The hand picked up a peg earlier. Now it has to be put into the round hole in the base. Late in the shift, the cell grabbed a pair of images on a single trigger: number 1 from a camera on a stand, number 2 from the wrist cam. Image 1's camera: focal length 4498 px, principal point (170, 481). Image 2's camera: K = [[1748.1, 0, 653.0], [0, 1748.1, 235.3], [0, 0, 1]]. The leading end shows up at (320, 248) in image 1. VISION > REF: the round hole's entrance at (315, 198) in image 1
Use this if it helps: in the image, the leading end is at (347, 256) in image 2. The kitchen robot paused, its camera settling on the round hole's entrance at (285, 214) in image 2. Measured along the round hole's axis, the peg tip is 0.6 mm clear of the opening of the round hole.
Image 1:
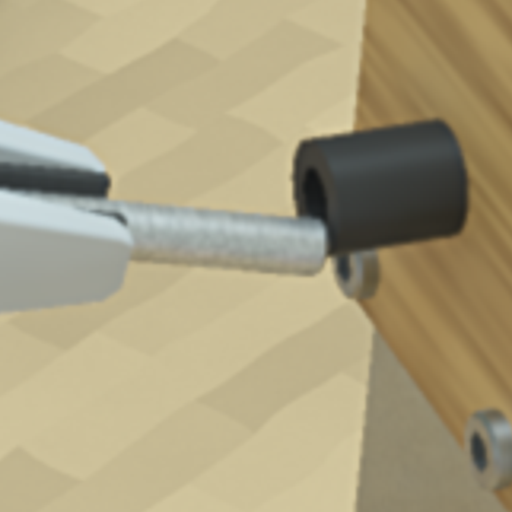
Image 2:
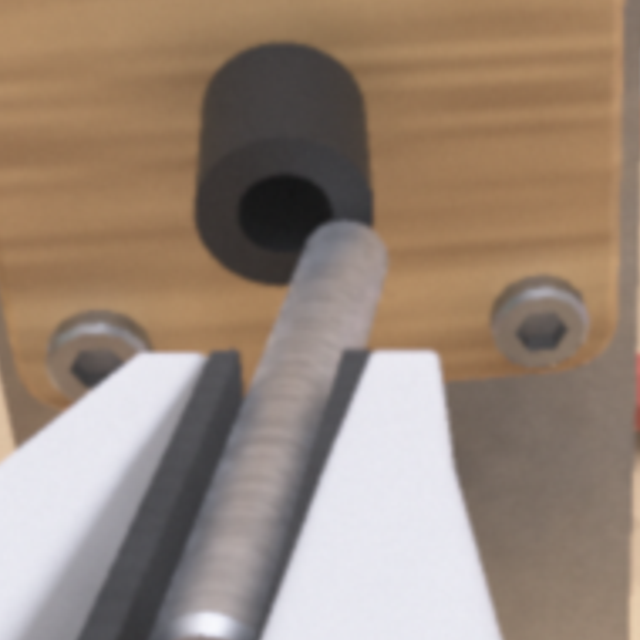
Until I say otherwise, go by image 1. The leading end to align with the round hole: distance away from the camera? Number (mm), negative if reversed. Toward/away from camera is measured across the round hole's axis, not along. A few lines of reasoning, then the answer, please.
Image 1: leading end at (320, 248), round hole at (315, 198)
Image 2: leading end at (347, 256), round hole at (285, 214)
Let g be the gap along the axis, d the offset away from image 1's camera, and s the offset downward in image 1
s ≈ 4.0 mm
In image 1 it looks 0.2 mm out along the axis: 0.93 g + 0.36 d = 0.2
In image 2 it looks 3.4 mm across the axis (right is positive): -0.76 d + 0.65 s = 3.4
Solving: g = 0.6 mm, d = -1.1 mm
Final answer: 1.1

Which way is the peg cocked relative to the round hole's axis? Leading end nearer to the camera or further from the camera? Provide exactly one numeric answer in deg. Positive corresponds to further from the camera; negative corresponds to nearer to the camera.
-1

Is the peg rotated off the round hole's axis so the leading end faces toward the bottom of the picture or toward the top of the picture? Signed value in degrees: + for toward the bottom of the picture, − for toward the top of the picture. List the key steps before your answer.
Leading end at (320, 248)
10 mm back along its center line: (201, 237)
If it were straight, that would be at (203, 268)
The difference has a component of 30.2 px toward the top of the picture
At about 12.76 px/mm, that's 30.2 / 12.76 = 2.4 mm
Its tail end leans asin(2.4 / 10) = 14° that way, so its leading end points toward the bottom of the picture
Final answer: 14
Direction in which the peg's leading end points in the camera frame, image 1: [0.95, 0.07, 0.31]
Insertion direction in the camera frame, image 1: [0.93, -0.17, 0.32]
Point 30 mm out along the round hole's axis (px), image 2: (287, 608)
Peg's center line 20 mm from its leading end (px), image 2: (288, 432)
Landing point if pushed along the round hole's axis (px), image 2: (347, 250)
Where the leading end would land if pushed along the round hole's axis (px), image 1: (327, 247)
